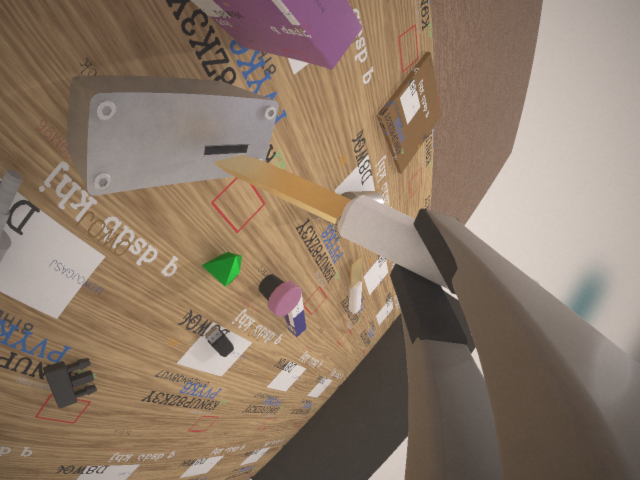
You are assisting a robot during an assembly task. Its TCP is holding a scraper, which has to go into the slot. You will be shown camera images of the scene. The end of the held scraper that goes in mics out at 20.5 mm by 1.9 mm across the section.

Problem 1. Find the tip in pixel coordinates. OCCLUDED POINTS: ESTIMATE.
(228, 158)

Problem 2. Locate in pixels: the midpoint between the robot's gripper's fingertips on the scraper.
(423, 248)

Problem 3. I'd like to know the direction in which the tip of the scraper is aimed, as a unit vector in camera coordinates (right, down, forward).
[-0.87, -0.43, 0.24]

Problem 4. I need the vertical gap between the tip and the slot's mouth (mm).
10.3

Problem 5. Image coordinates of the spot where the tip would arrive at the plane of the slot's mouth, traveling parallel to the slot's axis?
(215, 150)

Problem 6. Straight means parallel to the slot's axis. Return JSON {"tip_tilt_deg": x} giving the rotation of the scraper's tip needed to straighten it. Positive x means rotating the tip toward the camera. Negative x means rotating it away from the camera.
{"tip_tilt_deg": -15.0}

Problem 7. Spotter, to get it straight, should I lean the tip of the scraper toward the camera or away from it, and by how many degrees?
Away from the camera, 15.0°

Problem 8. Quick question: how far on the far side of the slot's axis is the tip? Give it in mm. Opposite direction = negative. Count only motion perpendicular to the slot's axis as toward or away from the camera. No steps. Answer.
-6.0

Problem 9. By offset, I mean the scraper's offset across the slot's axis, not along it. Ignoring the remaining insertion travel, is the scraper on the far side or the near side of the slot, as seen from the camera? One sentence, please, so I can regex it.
It is on the near side.

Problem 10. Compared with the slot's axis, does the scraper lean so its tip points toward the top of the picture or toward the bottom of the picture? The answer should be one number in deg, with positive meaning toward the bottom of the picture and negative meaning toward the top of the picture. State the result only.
7.1

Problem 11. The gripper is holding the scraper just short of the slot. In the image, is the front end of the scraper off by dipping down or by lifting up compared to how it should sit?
down

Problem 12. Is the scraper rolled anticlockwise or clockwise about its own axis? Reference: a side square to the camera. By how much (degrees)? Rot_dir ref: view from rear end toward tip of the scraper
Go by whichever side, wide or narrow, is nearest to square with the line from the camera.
22.8° anticlockwise
